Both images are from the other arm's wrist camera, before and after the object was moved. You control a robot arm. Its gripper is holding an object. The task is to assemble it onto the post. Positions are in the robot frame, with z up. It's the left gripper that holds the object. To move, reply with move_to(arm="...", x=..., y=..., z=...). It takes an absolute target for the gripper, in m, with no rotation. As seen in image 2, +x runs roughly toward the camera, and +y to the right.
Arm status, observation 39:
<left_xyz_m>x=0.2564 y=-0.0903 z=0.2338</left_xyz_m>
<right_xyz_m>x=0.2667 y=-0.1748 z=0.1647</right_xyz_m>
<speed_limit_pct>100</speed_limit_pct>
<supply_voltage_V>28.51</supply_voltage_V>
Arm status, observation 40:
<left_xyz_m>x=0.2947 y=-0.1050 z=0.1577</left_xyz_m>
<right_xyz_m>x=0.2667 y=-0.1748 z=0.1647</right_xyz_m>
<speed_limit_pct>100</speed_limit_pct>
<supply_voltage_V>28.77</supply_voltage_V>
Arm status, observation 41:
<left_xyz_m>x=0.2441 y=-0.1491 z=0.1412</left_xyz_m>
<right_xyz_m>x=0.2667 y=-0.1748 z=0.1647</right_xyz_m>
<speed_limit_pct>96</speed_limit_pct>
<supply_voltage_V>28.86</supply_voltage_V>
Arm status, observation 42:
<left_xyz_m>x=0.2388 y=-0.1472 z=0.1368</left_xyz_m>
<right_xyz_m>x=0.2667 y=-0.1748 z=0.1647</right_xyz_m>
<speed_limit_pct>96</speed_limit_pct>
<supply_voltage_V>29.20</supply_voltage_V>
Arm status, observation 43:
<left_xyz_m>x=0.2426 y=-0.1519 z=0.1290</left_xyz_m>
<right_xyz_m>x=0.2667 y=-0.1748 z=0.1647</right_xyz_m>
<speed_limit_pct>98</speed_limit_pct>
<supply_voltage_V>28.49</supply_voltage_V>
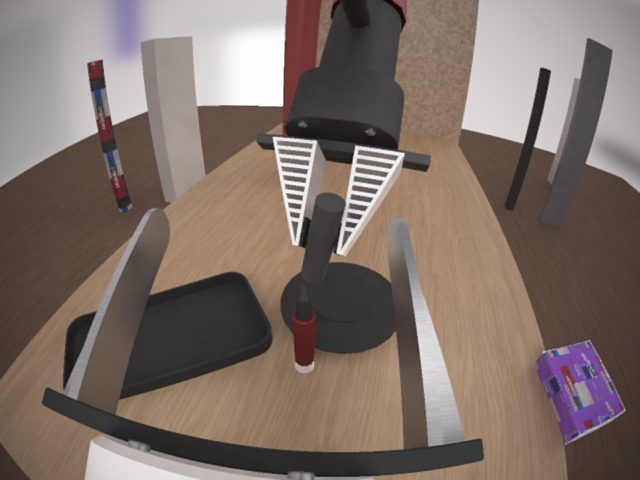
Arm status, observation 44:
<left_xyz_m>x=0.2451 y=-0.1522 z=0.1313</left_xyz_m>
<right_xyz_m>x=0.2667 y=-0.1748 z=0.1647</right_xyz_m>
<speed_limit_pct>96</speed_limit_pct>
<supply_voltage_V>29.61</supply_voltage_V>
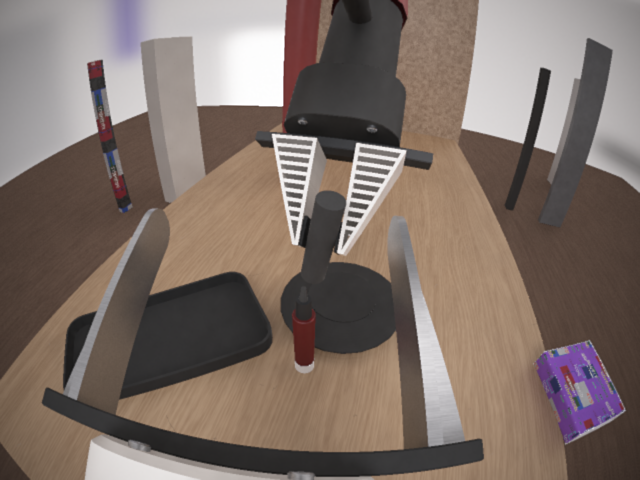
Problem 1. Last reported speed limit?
96%
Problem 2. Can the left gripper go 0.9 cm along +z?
move_to(arm="left", x=0.2451, y=-0.1522, z=0.1403)
